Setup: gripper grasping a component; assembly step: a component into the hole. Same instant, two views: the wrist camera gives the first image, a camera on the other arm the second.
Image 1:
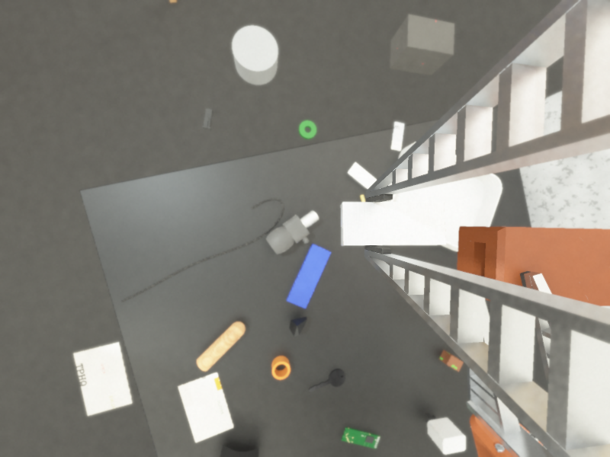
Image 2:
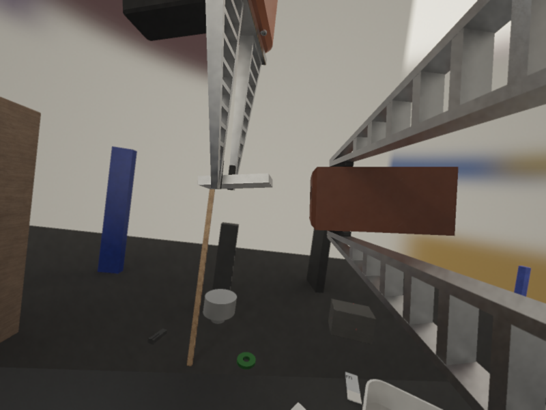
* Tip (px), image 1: (441, 223)
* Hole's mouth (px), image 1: (479, 263)
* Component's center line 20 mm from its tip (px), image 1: (400, 223)
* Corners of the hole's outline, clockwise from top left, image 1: (474, 241), (485, 243), (484, 285), (472, 281)
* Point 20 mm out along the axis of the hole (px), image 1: (442, 262)
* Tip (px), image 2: (270, 180)
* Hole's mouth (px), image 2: (310, 193)
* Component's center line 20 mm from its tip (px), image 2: (243, 181)
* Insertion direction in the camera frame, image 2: [0.99, 0.03, -0.15]
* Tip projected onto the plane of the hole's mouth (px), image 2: (310, 181)
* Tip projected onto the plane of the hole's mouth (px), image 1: (494, 224)

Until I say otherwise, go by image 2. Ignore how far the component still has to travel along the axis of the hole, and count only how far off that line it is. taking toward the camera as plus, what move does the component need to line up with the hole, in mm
+21.1 mm

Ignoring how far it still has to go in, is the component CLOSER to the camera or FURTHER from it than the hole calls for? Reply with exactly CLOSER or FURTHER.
FURTHER

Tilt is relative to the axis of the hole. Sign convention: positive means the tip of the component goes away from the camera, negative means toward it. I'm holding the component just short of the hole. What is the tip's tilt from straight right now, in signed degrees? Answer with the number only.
1.6

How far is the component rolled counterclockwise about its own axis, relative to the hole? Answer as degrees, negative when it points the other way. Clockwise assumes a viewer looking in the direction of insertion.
6.2

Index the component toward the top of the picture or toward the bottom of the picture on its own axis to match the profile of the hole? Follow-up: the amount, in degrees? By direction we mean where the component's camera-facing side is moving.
6.2° down

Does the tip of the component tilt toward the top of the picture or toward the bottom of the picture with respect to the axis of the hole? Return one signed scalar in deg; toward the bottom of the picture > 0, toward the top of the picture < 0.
-2.6

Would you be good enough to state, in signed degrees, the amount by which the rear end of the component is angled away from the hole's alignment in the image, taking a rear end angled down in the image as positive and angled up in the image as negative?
+2.6°

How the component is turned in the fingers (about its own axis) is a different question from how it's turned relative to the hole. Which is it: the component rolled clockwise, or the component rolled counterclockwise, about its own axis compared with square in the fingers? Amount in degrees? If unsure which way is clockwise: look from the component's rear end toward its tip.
6.2° counterclockwise

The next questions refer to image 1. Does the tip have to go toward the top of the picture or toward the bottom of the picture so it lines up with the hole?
Down

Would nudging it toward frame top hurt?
Yes

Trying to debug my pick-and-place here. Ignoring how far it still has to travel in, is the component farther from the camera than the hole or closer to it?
Closer

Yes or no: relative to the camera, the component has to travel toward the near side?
No
